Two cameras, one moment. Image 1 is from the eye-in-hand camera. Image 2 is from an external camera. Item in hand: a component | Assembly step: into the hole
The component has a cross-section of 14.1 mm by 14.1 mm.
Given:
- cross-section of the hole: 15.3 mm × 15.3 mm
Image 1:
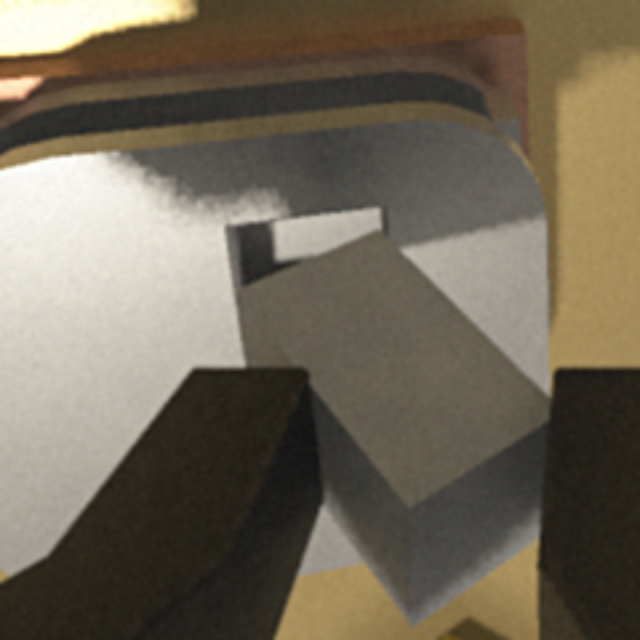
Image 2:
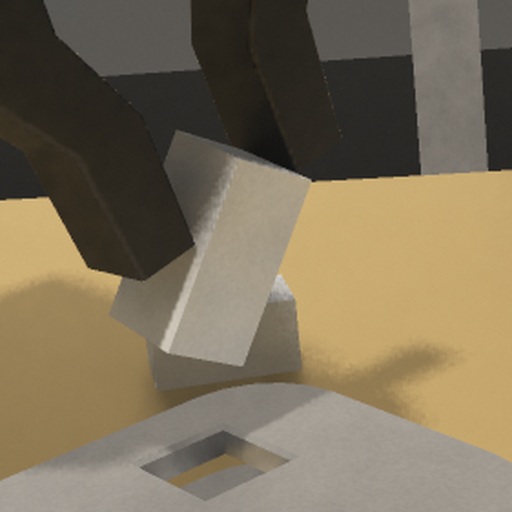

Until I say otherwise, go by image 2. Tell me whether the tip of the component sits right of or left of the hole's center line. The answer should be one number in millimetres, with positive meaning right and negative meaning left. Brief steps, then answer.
Tip at (175, 340), hole at (214, 459)
Gap along the axis ≈ 15.7 mm
Pushed straight in, it lands at (186, 444)
Its miss has a component of 26.0 px left
Scale that way ≈ 7.19 px/mm
Offset = 26.0 / 7.19 = 3.6 mm
Answer: -3.6

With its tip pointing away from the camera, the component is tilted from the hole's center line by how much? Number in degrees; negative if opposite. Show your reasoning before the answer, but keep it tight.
If it were straight, the component would be seen about 68° from end-on
It's seen about 79° from end-on
Its back end leans 79 - 68 = 11° away from the camera, so its tip points towards the camera
Answer: -11

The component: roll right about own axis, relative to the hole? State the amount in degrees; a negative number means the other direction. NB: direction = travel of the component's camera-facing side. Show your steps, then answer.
Across its tip, its midline runs from (137, 333) to (211, 347)
Matched to the hole, that would run from (137, 333) to (211, 347)
So it's rolled about 0°
Answer: 0

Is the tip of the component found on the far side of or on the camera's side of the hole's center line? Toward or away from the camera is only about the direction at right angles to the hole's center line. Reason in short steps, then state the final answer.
Image 2: tip at (175, 340), hole at (214, 459)
Image 1: tip at (314, 316), hole at (314, 281)
Let g be the gap along the axis, d the offset away from image 2's camera, and s the offset to the right in image 2
s ≈ -3.6 mm
In image 2 it looks 16.6 mm out along the axis: 0.9 g + 0.44 d = 16.6
In image 1 it looks 3.2 mm out along the axis: 0.56 g - 0.7 d + 0.44 s = 3.2
Solving: g = 15.7 mm, d = 5.7 mm
Answer: Far side

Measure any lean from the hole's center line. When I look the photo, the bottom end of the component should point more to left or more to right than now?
right

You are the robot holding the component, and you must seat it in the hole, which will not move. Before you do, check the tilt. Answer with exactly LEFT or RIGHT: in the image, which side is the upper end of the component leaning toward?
RIGHT
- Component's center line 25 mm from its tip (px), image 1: (469, 496)
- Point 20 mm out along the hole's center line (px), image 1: (318, 404)
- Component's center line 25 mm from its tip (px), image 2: (237, 172)
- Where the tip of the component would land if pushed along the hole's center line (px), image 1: (312, 227)
